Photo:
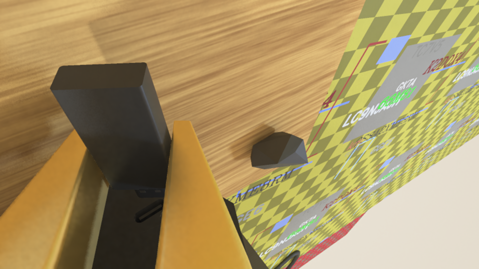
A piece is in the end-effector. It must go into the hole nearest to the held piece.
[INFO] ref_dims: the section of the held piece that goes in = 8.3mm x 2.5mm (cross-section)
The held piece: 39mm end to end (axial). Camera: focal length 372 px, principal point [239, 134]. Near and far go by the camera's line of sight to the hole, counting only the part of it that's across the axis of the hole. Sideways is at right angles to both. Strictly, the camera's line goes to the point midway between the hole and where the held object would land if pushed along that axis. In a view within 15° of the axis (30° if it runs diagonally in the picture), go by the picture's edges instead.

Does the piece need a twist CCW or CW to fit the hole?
It needs a 36° twist CCW.
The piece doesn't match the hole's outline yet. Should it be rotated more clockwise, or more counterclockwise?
It should be rotated more counterclockwise.
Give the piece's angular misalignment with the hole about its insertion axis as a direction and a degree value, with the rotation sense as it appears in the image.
clockwise 36 deg
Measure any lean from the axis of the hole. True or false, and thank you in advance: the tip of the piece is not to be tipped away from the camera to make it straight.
False
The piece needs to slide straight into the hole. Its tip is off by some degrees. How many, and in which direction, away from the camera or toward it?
4 degrees, toward the camera.
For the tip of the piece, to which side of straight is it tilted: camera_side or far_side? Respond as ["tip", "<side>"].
["tip", "camera_side"]
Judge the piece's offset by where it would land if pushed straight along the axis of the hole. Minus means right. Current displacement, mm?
-2.6 mm
